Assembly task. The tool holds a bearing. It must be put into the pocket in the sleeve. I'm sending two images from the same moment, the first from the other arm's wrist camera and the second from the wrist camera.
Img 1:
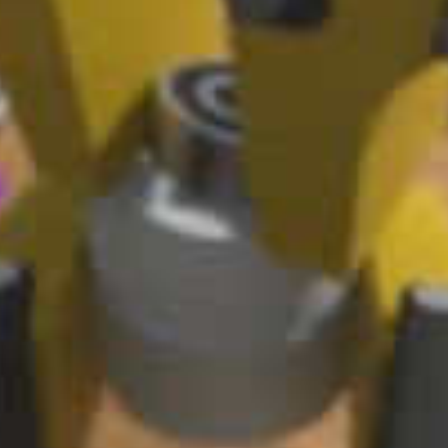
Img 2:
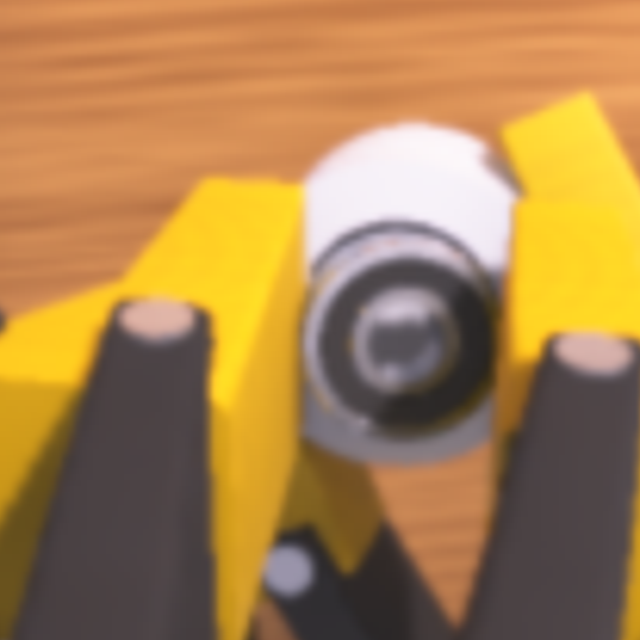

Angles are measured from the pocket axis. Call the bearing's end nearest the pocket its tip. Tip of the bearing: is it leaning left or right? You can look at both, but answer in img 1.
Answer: Left.
